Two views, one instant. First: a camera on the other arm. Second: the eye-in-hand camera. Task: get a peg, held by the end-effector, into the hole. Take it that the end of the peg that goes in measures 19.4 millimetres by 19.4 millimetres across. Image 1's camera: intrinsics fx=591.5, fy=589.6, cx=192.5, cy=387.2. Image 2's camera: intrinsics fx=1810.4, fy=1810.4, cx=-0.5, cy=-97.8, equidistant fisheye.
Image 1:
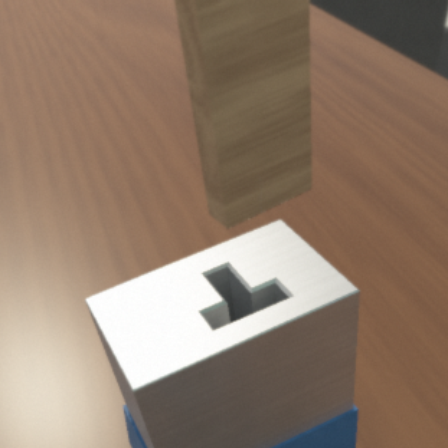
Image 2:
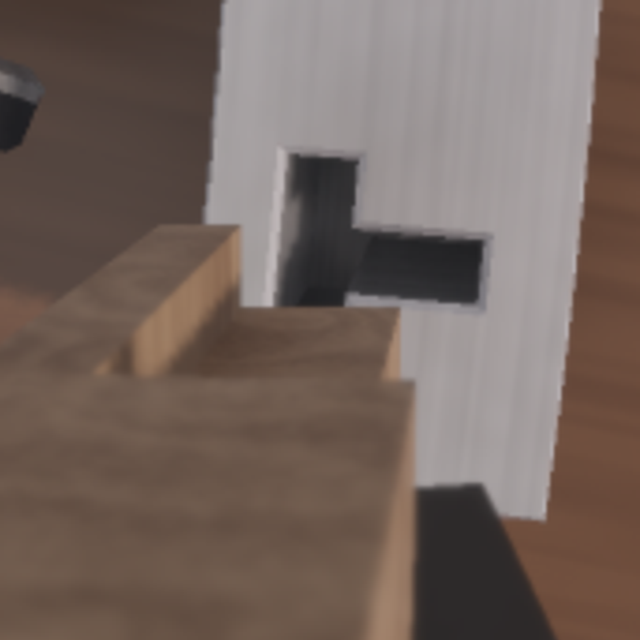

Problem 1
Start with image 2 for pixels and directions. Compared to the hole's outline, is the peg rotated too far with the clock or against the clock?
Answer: against
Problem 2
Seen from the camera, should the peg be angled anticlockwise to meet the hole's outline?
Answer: No
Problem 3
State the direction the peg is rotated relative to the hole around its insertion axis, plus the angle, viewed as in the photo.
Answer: counterclockwise, 6°
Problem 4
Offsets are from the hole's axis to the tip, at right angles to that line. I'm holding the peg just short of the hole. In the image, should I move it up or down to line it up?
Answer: up
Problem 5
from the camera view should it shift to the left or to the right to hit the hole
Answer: to the right
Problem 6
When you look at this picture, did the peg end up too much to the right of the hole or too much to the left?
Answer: left
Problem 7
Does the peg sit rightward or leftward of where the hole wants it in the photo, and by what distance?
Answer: Leftward, 6.3 mm
